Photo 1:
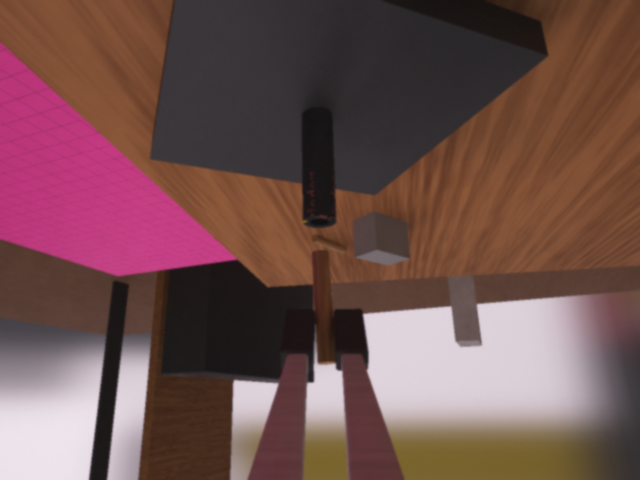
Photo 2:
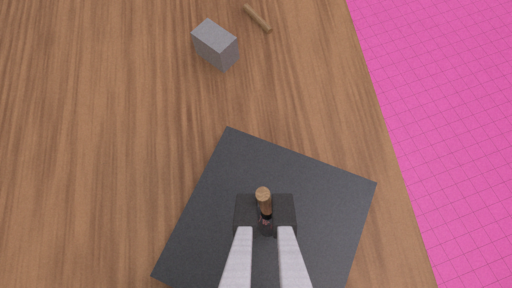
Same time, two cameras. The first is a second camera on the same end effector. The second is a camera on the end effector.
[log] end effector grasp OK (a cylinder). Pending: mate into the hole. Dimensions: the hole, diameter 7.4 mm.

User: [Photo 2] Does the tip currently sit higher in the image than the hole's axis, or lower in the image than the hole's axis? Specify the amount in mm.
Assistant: 0 mm

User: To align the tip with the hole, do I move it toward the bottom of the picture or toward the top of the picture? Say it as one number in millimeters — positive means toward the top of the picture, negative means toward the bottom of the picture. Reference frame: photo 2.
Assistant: 0
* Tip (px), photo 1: [320, 252]
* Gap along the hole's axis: 12 mm
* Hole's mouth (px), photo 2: [267, 213]
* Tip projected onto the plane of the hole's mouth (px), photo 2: [267, 213]
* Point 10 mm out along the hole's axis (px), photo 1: [320, 247]
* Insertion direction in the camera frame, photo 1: [-0.02, -0.95, 0.33]
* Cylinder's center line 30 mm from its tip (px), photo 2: [263, 198]
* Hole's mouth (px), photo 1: [319, 222]
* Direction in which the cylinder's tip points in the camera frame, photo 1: [-0.05, -0.92, 0.38]

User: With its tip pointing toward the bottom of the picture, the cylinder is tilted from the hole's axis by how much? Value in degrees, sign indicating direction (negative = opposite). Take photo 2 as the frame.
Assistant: -3
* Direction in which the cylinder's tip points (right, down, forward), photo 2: [0.08, 0.34, 0.94]
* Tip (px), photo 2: [266, 209]
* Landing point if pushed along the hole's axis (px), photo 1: [319, 221]
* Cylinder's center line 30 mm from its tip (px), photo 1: [325, 335]
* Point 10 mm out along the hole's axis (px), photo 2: [266, 209]

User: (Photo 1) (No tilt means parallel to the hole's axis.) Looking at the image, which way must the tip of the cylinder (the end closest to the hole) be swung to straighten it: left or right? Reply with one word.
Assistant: right
